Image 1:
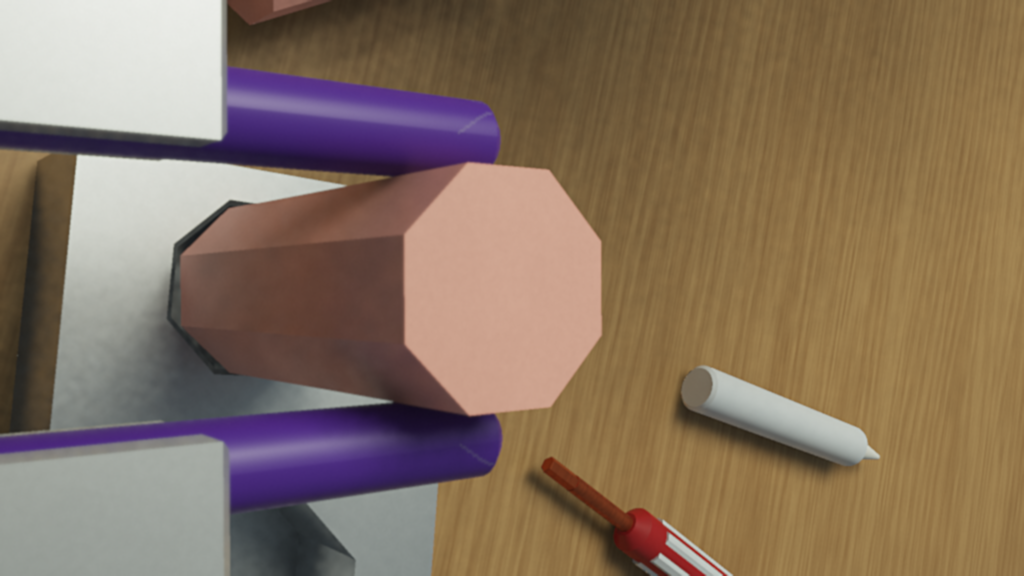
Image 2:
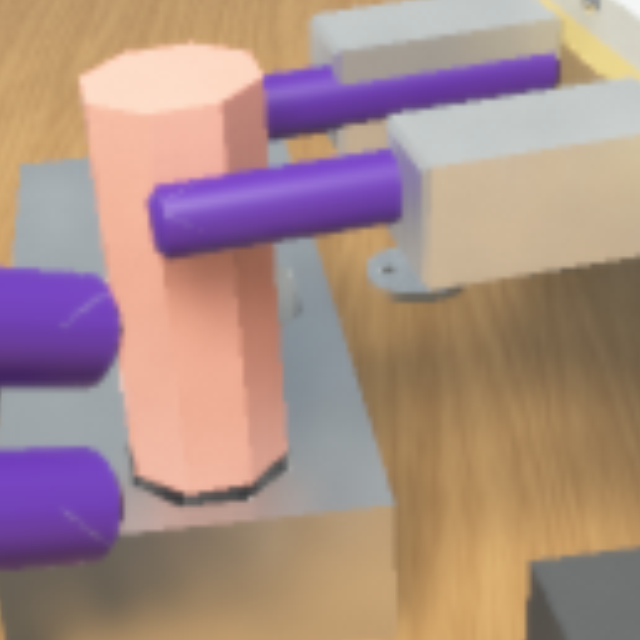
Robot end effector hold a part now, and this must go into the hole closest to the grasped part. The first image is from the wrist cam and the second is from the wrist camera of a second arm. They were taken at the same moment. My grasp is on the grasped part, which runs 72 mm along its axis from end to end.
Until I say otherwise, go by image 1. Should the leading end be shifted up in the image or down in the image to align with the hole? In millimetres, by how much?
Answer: 0 mm

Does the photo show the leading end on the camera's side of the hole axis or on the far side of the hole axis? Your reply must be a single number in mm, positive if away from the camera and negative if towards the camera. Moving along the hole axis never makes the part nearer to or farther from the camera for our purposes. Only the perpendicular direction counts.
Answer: 0
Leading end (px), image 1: (261, 290)
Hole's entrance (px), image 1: (256, 289)
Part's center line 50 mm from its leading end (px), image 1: (411, 289)
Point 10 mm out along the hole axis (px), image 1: (280, 289)
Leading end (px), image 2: (207, 445)
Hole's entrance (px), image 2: (208, 454)
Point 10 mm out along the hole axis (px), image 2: (203, 410)
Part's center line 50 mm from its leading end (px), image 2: (182, 201)
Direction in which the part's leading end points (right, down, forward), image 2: [0.11, 0.82, 0.56]
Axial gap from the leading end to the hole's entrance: 2 mm
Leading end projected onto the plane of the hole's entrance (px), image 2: (208, 454)
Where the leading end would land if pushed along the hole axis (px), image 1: (256, 290)
